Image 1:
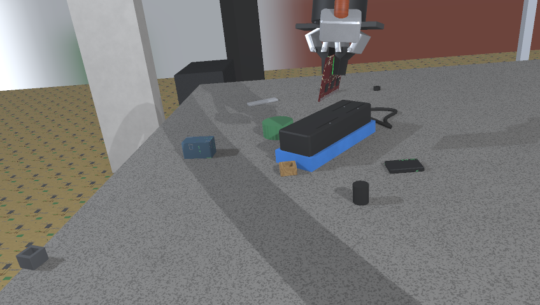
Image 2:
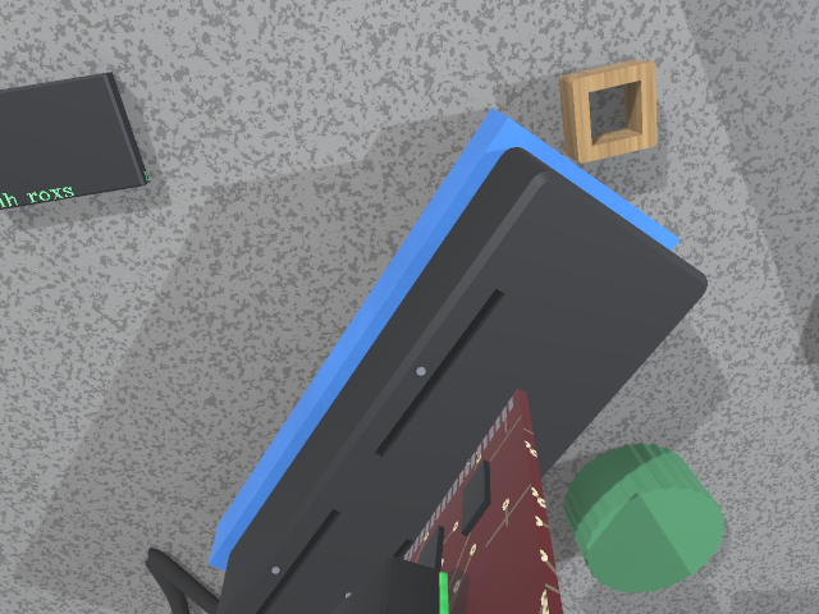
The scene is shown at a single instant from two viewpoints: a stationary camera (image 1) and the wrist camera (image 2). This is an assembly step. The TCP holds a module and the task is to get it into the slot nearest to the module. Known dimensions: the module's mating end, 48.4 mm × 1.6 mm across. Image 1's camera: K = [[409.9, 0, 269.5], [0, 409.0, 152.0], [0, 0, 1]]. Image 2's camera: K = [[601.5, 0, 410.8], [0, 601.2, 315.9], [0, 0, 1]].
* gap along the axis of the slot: 34.1 mm
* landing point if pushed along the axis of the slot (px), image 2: (425, 391)

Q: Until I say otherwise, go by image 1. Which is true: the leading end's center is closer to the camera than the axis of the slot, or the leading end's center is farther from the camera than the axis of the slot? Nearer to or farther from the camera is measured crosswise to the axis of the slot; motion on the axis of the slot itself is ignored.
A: farther

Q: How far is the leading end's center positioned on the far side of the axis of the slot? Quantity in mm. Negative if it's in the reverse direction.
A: 3.2
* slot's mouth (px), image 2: (435, 378)
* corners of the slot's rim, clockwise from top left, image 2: (496, 288), (505, 294), (382, 457), (373, 453)
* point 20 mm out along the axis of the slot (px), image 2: (450, 432)

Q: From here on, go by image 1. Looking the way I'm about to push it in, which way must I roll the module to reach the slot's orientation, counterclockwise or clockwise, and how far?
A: Clockwise, 5°.

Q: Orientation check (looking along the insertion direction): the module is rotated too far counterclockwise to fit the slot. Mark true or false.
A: True
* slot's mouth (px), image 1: (327, 122)

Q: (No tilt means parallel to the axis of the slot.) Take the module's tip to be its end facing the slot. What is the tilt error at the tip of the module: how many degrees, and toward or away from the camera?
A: 9° away from the camera

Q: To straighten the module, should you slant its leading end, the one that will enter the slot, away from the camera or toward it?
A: toward
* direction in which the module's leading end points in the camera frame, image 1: [-0.10, 0.84, 0.53]
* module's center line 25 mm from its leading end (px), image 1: (331, 77)
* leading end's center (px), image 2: (449, 497)
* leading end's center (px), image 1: (328, 96)
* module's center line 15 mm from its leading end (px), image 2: (444, 556)
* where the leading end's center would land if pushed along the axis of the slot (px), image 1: (329, 121)

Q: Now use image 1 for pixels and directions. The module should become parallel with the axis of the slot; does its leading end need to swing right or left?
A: right

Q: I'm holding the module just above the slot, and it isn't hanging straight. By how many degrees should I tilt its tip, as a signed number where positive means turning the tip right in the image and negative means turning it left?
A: 12°
